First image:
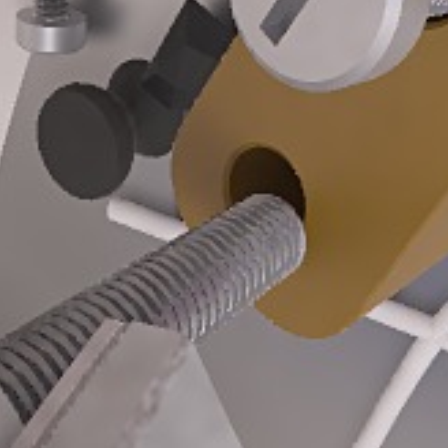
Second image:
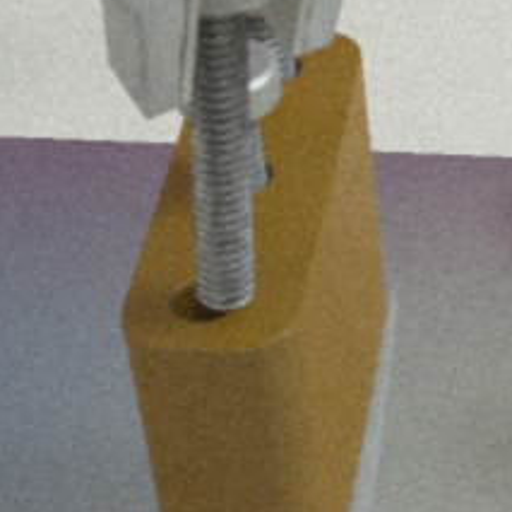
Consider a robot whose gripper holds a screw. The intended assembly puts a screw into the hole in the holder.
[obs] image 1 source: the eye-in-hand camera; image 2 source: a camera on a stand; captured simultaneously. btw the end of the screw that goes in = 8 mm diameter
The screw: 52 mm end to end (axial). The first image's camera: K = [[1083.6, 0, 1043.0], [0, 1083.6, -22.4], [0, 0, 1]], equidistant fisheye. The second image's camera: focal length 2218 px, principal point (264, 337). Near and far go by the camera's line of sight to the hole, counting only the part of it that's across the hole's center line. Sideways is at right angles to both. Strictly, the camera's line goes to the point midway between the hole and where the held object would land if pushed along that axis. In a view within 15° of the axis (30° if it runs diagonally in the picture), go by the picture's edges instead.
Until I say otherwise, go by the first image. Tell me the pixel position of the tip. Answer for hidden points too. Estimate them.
(271, 233)

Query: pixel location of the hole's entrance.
(263, 196)

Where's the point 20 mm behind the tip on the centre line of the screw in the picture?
(164, 304)

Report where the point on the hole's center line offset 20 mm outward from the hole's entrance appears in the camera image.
(133, 253)

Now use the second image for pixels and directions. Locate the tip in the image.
(225, 294)

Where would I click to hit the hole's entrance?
(204, 298)

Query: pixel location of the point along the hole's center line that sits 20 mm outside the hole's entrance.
(185, 180)

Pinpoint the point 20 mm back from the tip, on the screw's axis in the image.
(221, 169)

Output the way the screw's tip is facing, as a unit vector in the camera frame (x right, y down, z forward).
[0.01, 0.80, 0.61]

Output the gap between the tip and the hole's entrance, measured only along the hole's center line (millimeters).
2 mm

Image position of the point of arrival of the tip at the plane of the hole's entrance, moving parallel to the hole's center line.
(226, 304)

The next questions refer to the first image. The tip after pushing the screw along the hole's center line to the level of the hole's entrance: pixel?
(281, 229)

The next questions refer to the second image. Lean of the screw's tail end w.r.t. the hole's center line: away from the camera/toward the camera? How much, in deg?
away, 2°

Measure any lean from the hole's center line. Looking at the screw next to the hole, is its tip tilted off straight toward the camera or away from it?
Its tip is tilted off toward the camera.

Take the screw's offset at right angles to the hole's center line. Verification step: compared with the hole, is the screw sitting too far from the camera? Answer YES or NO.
NO

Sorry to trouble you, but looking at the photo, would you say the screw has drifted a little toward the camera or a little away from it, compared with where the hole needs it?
toward

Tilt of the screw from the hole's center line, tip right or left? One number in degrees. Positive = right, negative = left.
-6

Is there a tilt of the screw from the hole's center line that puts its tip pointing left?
yes

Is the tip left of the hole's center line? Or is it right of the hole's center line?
right

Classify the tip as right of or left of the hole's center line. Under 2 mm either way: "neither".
right
